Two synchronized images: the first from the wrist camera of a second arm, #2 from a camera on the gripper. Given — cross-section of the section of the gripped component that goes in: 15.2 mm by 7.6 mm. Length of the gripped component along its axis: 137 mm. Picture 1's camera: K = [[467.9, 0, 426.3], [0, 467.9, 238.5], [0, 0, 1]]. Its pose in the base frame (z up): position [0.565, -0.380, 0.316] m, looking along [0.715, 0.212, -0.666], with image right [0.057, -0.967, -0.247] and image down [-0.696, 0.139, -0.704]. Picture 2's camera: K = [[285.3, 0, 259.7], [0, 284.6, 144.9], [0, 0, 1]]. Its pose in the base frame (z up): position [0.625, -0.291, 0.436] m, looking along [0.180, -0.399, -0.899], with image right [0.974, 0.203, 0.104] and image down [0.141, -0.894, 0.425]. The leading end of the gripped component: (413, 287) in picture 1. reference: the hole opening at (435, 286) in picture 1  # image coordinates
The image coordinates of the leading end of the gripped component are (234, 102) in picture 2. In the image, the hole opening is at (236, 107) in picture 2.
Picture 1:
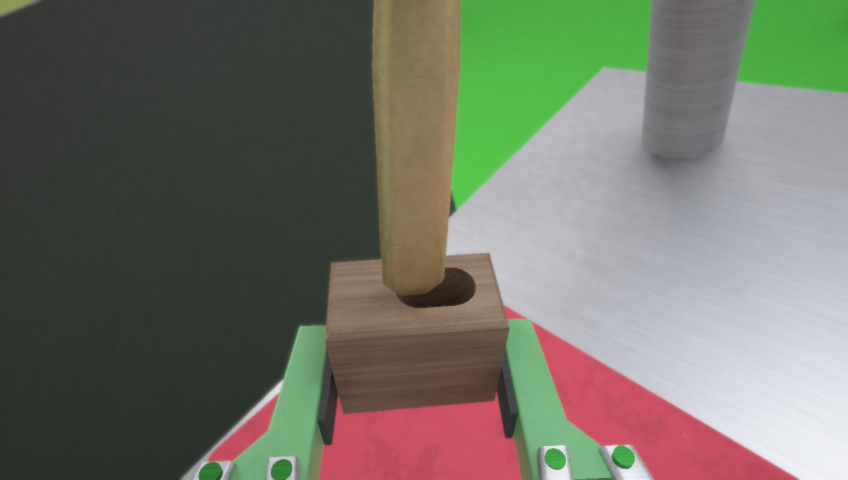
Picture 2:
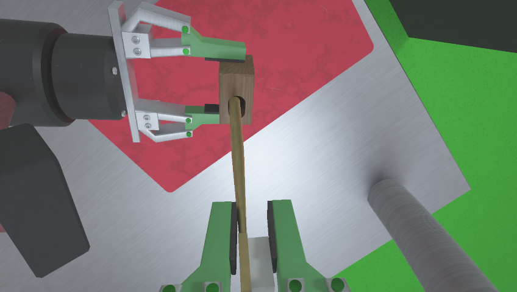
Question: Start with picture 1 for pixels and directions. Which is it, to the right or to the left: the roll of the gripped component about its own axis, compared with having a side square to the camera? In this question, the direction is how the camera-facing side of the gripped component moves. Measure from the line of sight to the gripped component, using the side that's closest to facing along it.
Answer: Right
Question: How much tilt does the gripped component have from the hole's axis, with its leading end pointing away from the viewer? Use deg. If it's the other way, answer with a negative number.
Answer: -2
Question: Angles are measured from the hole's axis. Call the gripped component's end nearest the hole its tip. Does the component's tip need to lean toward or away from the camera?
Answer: It needs to lean away from the camera.
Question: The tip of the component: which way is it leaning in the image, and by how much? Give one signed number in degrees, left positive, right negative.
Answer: 2°
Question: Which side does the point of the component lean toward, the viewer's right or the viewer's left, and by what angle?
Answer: The viewer's left, 2°
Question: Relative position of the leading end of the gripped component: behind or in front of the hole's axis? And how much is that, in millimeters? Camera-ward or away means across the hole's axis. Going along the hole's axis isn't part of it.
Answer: 2.2 mm in front
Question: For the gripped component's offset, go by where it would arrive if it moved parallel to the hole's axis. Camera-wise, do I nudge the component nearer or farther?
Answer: farther
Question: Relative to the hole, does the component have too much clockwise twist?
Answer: No.
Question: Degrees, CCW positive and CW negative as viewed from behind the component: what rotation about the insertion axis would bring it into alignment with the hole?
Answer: -4°
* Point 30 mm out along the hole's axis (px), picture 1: (438, 192)
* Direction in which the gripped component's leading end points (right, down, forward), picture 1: [-0.03, 0.75, 0.66]
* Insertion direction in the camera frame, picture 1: [0.00, 0.73, 0.68]
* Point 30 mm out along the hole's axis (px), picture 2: (237, 131)
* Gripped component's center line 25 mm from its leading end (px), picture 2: (235, 122)
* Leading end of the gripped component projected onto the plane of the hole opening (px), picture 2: (234, 101)
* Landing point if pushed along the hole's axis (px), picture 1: (413, 293)
